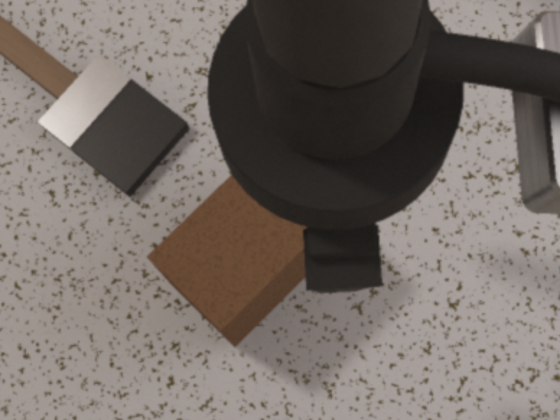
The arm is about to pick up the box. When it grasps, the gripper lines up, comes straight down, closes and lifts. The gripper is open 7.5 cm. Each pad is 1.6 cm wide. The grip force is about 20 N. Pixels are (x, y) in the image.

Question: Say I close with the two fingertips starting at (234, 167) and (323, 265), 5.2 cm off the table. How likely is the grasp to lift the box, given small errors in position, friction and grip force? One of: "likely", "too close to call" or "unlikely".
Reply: likely
